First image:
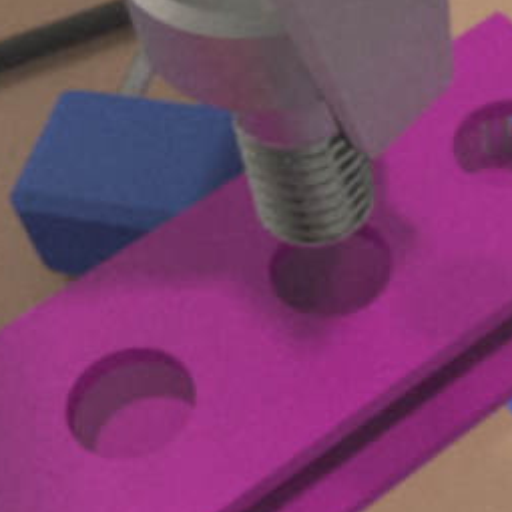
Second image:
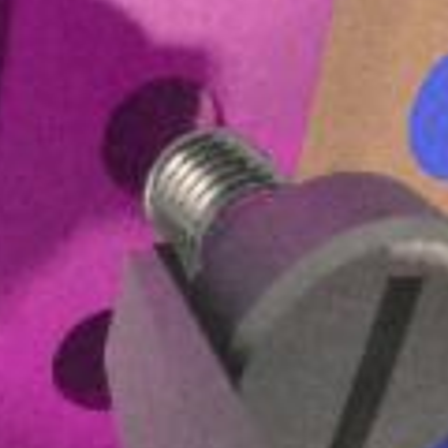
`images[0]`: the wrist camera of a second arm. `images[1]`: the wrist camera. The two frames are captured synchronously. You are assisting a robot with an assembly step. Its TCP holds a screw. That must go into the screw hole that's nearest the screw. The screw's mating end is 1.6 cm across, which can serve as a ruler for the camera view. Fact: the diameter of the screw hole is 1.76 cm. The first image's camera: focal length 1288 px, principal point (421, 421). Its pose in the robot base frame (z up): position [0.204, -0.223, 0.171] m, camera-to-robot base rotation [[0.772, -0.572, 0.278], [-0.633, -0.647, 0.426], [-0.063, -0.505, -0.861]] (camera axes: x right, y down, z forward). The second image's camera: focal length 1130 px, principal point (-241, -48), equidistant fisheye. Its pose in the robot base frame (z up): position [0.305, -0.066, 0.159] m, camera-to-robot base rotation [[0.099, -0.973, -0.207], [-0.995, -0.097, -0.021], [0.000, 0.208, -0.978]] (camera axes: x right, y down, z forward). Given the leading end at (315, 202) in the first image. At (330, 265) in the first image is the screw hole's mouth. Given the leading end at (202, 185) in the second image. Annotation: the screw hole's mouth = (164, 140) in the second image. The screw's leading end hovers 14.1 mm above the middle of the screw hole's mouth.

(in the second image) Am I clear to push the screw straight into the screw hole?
Yes. It's lined up and straight, so slide it straight in.
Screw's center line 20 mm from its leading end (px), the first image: (293, 92)
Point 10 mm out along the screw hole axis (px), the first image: (321, 220)
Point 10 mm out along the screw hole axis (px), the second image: (190, 169)
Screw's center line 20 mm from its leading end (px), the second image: (268, 259)
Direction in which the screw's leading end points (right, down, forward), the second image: [0.00, -0.21, 0.98]
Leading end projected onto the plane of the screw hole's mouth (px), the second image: (164, 142)
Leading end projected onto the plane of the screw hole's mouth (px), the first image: (329, 267)

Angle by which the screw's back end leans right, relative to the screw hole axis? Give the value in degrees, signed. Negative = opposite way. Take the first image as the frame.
0.0
